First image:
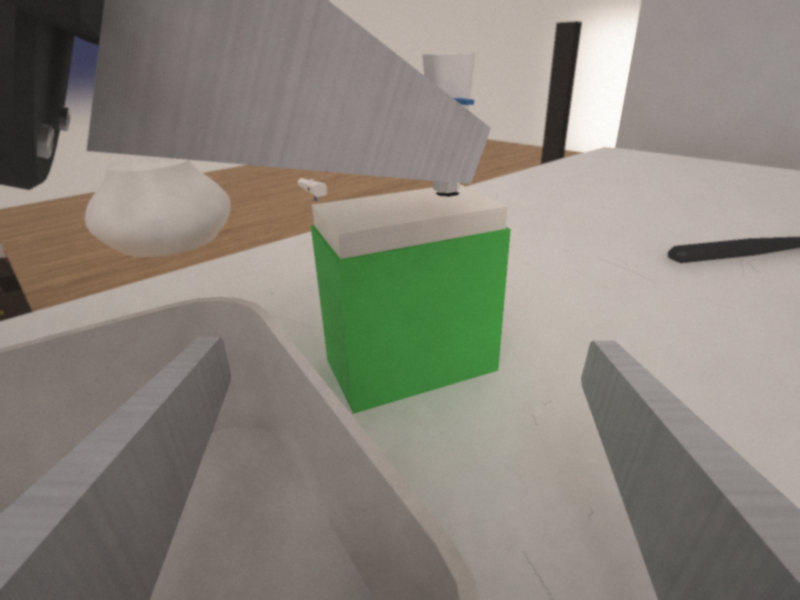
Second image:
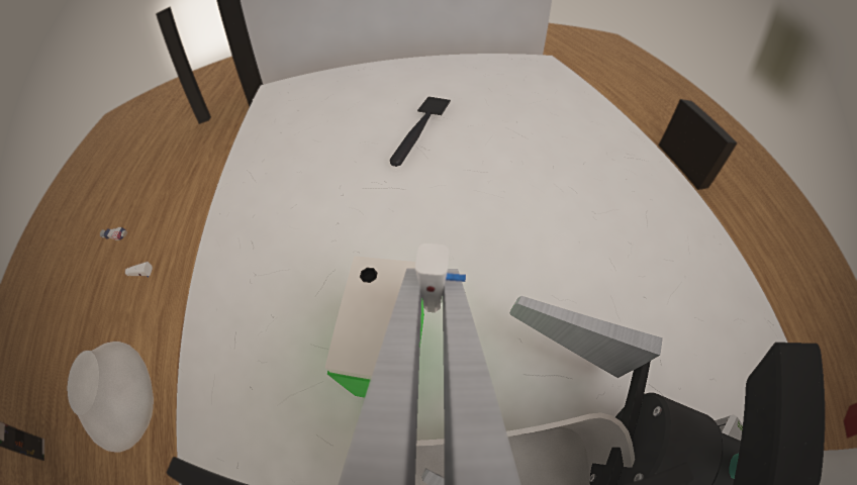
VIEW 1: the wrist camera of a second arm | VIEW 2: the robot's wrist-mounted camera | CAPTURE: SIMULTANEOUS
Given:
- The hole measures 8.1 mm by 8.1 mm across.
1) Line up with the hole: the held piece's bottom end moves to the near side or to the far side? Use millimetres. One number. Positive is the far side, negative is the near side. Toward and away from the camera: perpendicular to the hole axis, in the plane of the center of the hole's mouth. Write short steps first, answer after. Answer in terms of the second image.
The second image: leading end at [432, 305], hole at [368, 275]
The first image: leading end at [446, 189], hole at [447, 193]
Let g be the gap along the axis, d the offset away from the second image's camera, and s the offset to the right in the second image
s ≈ 25.2 mm
In the second image it looks -19.5 mm out along the axis: 0.54 g + 0.83 d - 0.13 s = -19.5
In the first image it looks 1.1 mm out along the axis: 0.96 g + 0.19 d - 0.18 s = 1.1
Solving: g = 11.2 mm, d = -26.8 mm
Final answer: 26.8

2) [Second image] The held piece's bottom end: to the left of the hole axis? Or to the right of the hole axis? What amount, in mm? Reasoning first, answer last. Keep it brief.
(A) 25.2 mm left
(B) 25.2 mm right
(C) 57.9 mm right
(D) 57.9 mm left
Leading end at [432, 305], hole at [368, 275]
Gap along the axis ≈ 11.3 mm
Pushed straight in, it lands at [432, 316]
Its miss has a component of 55.1 px right
Scale that way ≈ 2.19 px/mm
Offset = 55.1 / 2.19 = 25.2 mm
Final answer: B

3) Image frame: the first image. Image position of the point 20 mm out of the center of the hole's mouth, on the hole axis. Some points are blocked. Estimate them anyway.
[448, 135]

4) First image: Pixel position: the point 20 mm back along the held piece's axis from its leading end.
[447, 113]

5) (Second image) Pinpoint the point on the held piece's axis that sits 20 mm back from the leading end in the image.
[432, 280]

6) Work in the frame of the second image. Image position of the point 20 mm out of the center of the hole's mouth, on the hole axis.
[361, 250]

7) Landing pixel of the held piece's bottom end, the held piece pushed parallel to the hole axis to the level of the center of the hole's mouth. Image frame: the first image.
[445, 227]

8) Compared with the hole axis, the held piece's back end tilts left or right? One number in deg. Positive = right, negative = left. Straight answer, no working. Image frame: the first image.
0
